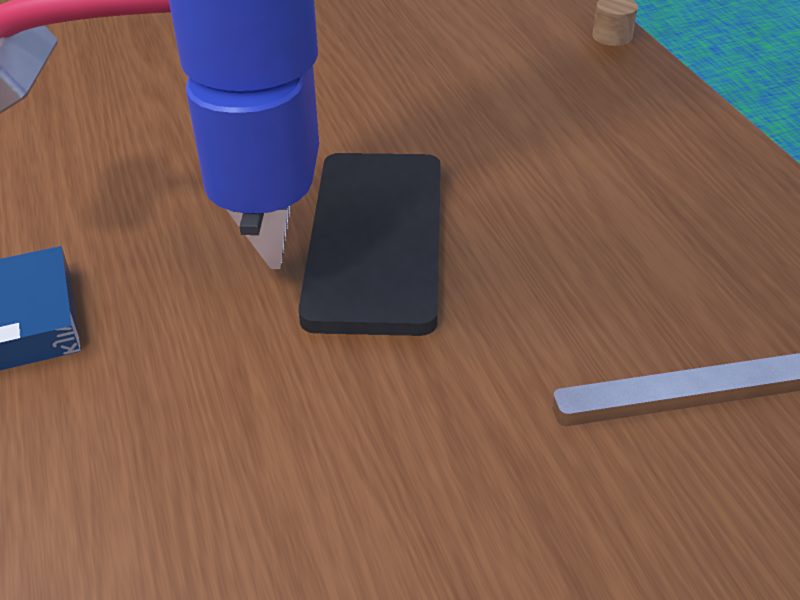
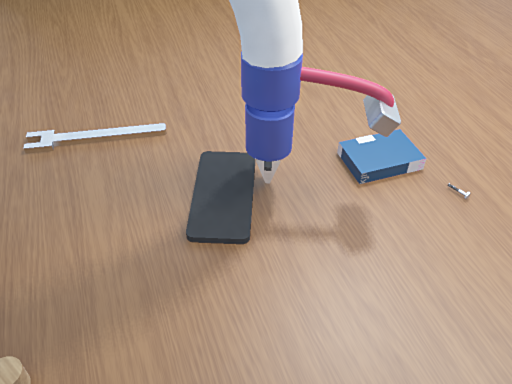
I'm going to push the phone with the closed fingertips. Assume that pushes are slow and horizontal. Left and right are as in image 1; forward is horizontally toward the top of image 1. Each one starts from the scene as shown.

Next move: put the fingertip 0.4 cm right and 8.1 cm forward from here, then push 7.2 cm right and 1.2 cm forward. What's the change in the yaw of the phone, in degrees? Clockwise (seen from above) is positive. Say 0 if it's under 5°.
32

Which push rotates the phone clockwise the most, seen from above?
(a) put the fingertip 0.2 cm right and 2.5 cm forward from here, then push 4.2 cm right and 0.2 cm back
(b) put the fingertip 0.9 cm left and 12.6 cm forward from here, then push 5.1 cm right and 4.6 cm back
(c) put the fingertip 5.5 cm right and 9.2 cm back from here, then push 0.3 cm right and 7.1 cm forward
(b)

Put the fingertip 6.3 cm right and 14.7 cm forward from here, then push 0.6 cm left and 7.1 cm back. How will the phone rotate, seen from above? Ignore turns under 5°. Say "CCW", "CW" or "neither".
neither

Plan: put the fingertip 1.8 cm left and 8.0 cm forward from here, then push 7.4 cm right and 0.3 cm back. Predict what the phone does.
It slides, and turns clockwise by about 20° (seen from above).

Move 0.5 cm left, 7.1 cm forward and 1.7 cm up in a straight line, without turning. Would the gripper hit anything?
No

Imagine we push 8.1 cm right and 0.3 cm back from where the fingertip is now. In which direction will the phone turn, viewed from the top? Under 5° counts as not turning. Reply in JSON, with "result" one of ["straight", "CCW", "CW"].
{"result": "CCW"}

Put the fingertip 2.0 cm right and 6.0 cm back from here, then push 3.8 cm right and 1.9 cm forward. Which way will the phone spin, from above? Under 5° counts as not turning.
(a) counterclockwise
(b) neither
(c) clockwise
a

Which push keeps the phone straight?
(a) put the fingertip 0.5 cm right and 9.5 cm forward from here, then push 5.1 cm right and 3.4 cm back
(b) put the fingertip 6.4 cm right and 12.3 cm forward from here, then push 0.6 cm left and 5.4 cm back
(b)

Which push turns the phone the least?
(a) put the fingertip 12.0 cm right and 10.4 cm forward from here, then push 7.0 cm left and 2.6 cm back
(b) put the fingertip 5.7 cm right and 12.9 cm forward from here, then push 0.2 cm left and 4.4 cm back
(b)

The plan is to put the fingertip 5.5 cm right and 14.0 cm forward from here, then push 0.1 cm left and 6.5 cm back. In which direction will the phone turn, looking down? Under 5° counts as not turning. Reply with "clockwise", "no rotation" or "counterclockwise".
no rotation

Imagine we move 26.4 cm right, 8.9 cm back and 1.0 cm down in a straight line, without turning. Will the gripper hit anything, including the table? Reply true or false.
true
